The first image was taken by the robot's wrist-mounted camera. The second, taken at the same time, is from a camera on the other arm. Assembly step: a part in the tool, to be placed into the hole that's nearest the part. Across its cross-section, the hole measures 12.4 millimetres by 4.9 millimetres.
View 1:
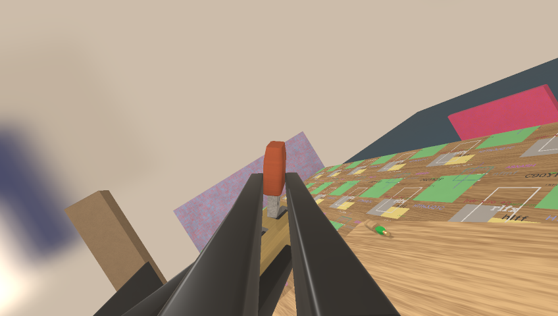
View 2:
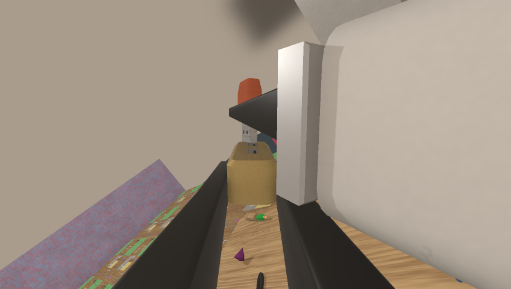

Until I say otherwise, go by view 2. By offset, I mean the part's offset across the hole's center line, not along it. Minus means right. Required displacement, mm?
-1.9 mm
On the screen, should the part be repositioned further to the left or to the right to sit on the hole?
It should be repositioned further to the right.
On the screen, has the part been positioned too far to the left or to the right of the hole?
It has been positioned too far to the left.
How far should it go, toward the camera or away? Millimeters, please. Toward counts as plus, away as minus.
-3.1 mm
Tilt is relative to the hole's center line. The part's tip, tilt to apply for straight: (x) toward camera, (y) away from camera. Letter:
y
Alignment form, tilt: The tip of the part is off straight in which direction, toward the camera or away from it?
The tip is off straight by 5.3° toward the camera.
